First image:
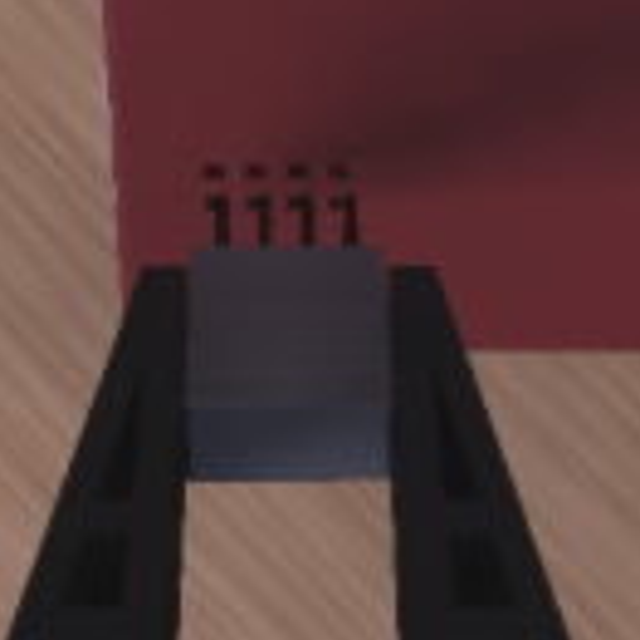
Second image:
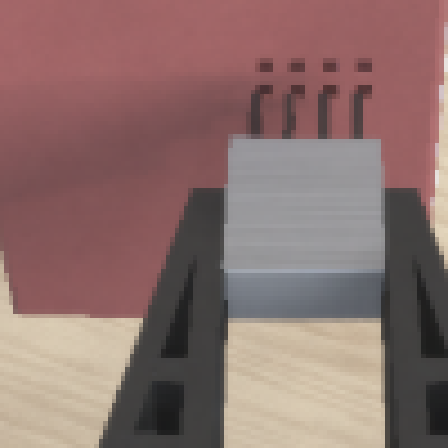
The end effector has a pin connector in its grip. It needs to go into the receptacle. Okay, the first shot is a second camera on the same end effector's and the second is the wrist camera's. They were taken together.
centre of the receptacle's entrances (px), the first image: (277, 188)
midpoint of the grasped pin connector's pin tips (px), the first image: (286, 216)
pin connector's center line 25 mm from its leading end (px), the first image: (289, 442)
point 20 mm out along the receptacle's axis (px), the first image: (276, 366)
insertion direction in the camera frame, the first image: [0.00, -0.56, 0.83]
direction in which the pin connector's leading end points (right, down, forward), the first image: [-0.01, -0.52, 0.86]
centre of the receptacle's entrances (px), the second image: (313, 79)
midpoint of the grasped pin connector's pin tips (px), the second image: (306, 106)
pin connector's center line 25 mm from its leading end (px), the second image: (304, 295)
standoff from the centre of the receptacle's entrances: 4 mm
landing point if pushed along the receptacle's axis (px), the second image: (306, 82)
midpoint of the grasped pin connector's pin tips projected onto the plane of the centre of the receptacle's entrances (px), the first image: (286, 184)

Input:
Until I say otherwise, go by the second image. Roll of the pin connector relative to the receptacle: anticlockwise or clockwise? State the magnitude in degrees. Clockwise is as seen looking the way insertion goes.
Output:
0°

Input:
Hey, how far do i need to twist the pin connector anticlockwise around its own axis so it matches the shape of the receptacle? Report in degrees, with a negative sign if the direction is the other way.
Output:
0

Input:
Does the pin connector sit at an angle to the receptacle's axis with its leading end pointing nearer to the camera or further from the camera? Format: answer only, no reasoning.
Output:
nearer

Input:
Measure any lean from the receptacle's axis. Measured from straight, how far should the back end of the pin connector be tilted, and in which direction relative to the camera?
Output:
3°, toward the camera

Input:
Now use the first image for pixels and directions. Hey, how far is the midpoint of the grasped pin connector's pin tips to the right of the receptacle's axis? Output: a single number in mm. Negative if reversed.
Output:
+1

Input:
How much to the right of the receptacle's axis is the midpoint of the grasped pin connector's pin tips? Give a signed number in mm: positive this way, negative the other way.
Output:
+1
